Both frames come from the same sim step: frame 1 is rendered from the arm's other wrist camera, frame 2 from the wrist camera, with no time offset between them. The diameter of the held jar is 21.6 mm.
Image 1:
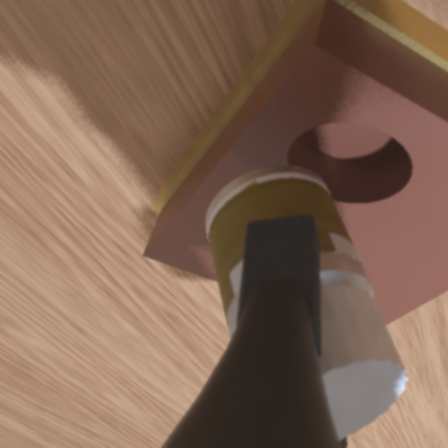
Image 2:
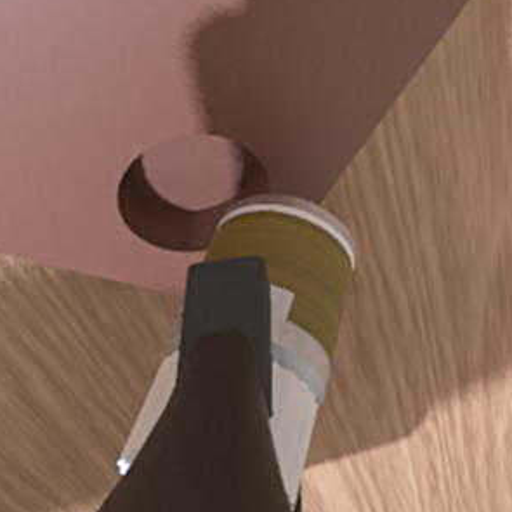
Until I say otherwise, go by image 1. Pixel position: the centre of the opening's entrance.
(350, 166)

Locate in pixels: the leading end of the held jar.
(267, 204)

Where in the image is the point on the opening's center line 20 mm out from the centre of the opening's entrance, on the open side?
(337, 257)

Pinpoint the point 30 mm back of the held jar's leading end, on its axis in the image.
(316, 350)

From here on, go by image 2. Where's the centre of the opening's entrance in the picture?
(196, 197)

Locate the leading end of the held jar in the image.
(291, 234)

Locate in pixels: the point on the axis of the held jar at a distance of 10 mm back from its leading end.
(274, 285)

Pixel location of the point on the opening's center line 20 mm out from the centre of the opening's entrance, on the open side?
(207, 284)

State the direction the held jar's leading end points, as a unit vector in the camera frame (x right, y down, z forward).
[0.16, -0.67, 0.73]

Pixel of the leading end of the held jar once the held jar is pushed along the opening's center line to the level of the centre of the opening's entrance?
(278, 191)

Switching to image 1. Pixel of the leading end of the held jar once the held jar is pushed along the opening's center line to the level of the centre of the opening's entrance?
(279, 156)

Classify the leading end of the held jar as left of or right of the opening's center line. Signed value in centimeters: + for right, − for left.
-1.4

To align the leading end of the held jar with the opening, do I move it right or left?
right

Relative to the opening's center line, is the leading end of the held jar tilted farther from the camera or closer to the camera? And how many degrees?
farther, 12 deg

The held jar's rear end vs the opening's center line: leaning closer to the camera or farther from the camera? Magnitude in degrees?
closer, 12 deg
